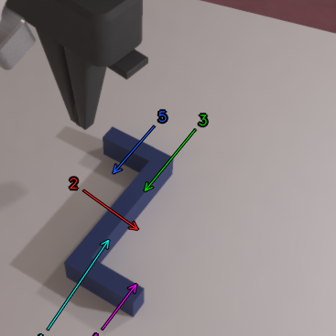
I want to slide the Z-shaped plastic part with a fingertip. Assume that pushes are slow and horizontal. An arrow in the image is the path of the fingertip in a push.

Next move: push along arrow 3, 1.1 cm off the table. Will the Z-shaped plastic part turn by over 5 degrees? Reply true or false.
false
